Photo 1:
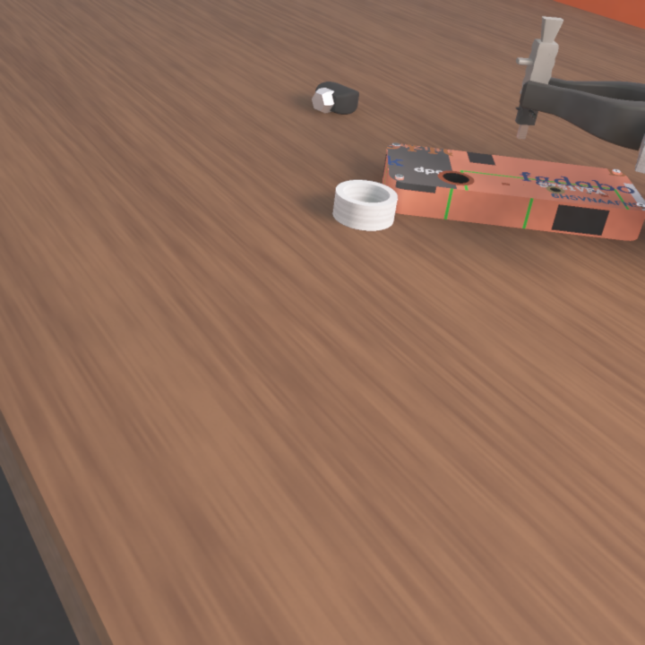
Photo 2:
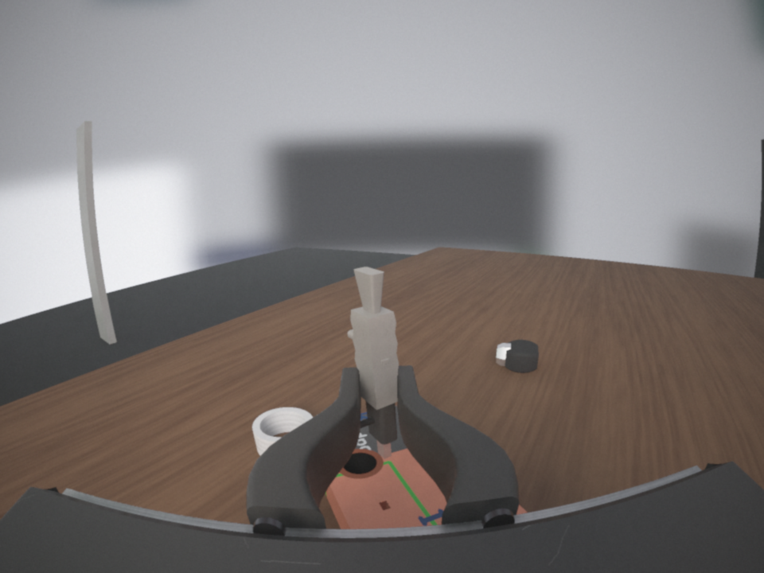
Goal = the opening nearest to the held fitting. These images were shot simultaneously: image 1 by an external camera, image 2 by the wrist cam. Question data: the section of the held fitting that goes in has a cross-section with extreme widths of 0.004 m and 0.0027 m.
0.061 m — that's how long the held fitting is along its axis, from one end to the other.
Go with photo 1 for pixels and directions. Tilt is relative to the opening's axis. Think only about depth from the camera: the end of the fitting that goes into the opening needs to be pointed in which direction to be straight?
Toward the camera

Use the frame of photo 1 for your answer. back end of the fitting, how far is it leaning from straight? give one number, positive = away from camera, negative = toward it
-2.5°

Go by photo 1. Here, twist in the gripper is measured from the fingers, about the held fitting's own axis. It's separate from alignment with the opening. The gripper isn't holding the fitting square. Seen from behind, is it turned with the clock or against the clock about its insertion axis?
It's turned against the clock.

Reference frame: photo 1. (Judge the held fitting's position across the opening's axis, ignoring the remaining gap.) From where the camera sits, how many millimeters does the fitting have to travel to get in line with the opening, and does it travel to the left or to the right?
1.7 mm, to the left

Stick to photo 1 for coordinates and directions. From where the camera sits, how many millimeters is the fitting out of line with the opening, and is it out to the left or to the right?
1.7 mm, to the right

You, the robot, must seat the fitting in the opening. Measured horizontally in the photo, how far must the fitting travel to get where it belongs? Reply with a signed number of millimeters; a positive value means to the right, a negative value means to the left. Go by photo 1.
-1.7 mm
